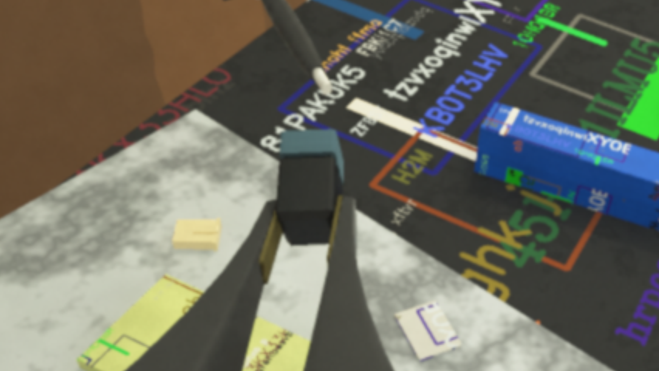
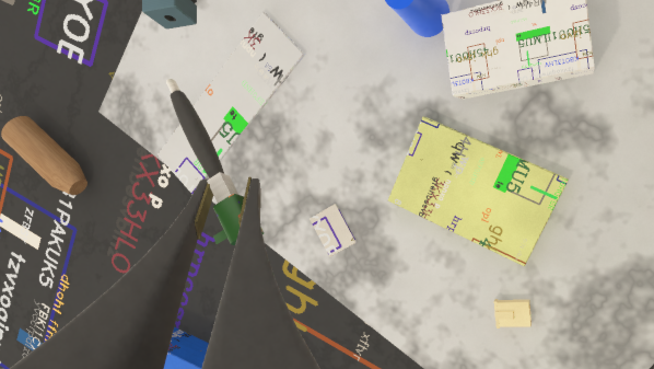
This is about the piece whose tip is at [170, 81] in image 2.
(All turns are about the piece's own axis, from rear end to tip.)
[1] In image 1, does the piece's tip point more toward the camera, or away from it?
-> Toward

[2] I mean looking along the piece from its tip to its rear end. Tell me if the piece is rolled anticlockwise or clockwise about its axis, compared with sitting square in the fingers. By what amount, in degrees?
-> 21 degrees clockwise

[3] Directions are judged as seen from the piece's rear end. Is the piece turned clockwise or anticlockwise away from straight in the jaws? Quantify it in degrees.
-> 21 degrees anticlockwise

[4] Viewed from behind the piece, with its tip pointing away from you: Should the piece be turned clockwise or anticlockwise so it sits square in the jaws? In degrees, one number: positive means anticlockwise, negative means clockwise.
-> -21
